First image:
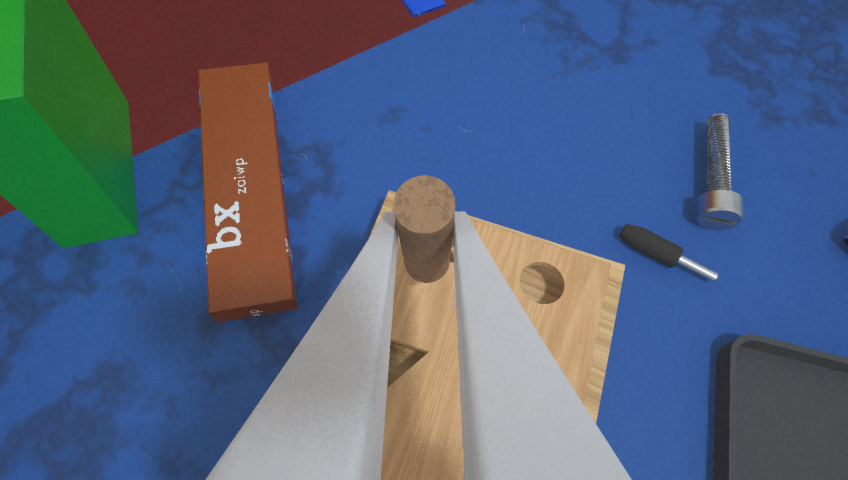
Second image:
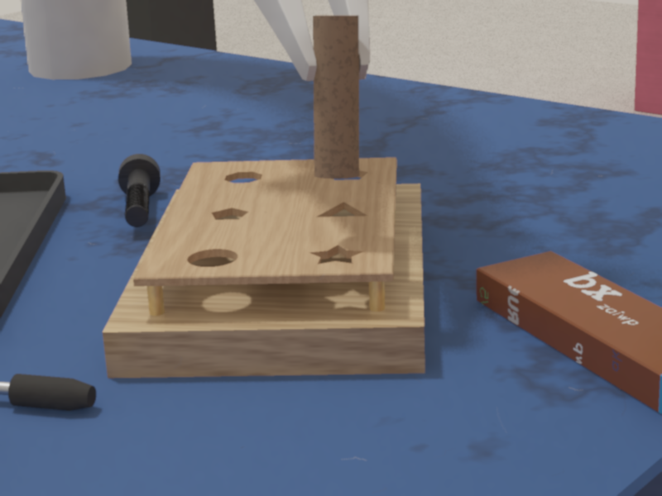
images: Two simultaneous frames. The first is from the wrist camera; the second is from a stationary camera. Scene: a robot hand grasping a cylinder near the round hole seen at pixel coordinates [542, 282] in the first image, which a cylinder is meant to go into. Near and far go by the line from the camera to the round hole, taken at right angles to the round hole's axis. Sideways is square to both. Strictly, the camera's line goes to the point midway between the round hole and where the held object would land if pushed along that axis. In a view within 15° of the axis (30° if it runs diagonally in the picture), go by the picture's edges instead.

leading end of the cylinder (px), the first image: (426, 260)
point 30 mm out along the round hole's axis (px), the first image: (564, 248)
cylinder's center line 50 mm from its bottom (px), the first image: (424, 208)
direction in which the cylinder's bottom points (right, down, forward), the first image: [0.02, 0.29, 0.96]
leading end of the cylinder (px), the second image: (336, 175)
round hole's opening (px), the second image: (212, 257)
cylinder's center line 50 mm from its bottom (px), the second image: (335, 24)
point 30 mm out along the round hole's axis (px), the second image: (205, 171)
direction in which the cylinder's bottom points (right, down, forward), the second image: [0.01, 0.98, 0.19]
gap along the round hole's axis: 22.4 mm
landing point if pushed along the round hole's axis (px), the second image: (339, 238)
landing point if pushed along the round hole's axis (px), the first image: (422, 285)
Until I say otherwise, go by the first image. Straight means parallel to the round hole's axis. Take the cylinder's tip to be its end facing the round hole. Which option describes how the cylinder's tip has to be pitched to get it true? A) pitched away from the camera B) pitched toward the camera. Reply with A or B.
B
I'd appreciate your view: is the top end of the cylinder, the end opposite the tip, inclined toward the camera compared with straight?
Yes
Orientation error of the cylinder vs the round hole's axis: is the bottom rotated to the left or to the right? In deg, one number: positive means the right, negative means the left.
1
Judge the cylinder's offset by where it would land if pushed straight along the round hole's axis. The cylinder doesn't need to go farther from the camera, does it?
Yes, it does.
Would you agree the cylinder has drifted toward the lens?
Yes
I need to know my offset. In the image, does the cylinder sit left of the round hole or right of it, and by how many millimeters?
Left of it, 39.8 mm
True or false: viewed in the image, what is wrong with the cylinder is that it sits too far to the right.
False
